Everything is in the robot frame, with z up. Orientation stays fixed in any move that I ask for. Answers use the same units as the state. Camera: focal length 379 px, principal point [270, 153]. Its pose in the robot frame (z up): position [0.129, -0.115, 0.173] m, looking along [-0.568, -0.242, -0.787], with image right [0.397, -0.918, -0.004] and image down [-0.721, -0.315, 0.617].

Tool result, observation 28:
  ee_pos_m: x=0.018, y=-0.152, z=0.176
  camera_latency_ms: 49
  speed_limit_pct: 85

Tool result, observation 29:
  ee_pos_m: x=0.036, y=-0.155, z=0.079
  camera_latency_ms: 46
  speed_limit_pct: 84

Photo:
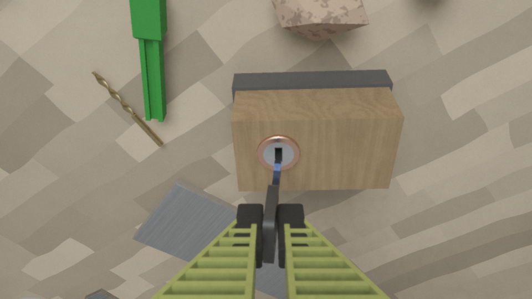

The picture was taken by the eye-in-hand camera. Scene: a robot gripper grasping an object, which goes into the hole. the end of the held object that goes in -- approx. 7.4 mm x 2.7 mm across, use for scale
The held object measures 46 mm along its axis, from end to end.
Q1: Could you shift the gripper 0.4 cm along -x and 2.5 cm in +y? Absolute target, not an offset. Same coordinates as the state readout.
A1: x=0.032, y=-0.130, z=0.079
